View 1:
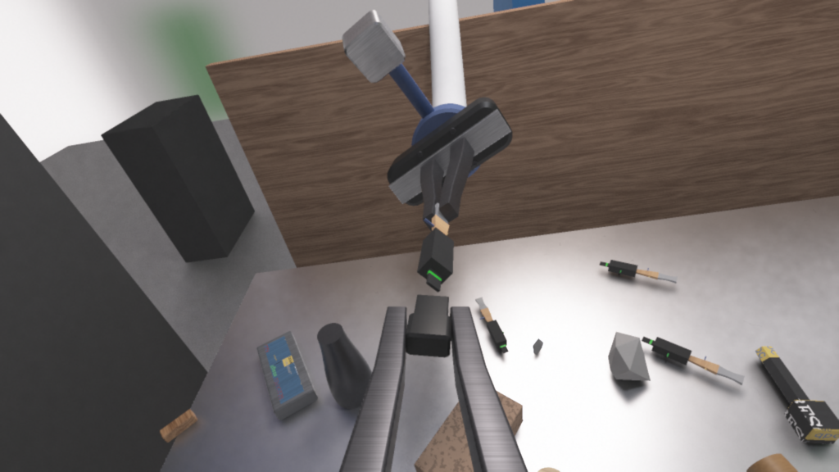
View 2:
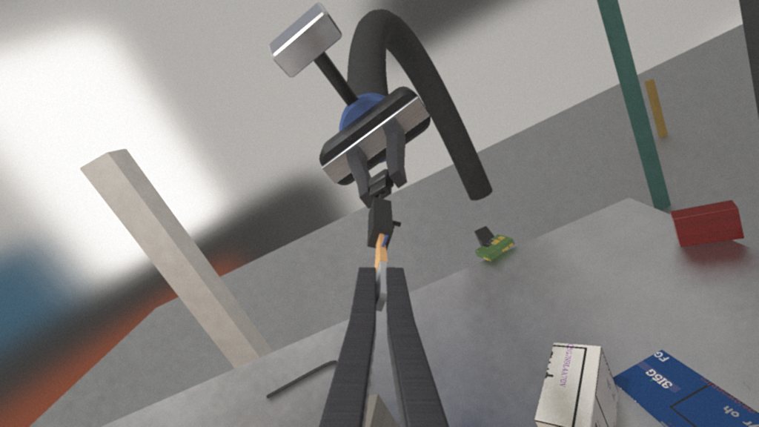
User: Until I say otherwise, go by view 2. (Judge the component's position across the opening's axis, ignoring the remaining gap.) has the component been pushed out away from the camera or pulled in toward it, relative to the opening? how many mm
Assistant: pulled in toward the camera, 1.3 mm

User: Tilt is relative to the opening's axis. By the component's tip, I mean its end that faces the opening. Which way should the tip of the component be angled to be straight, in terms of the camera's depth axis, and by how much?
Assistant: Away from the camera, 1.7°

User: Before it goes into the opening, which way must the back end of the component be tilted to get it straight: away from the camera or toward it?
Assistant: The back end must be tilted 1.7° toward the camera.

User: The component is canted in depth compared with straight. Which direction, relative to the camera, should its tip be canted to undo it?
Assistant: Away from the camera

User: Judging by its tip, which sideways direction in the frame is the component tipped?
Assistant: Left

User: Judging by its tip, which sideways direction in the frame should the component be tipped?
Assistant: Right

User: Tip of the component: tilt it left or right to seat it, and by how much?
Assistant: Right by 2.3°

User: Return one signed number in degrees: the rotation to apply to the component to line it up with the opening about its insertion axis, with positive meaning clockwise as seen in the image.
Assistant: 38.8

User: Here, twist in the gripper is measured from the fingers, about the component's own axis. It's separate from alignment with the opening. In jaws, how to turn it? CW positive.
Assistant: -14.4°

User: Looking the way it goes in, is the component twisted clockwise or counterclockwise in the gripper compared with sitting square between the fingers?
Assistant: It's twisted clockwise in the gripper.
